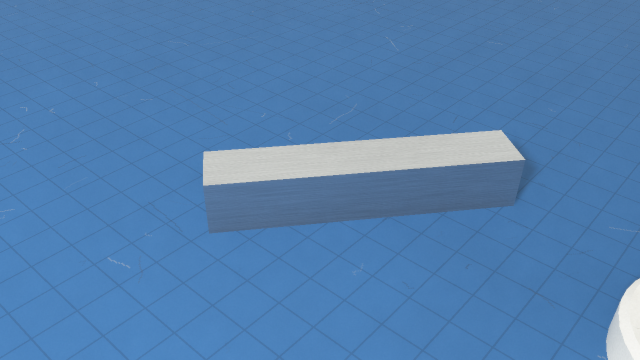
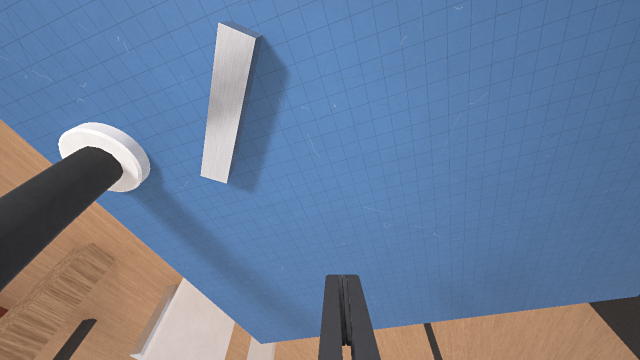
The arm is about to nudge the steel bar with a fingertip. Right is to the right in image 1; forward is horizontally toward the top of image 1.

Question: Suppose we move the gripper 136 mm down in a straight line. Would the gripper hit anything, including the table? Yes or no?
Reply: No
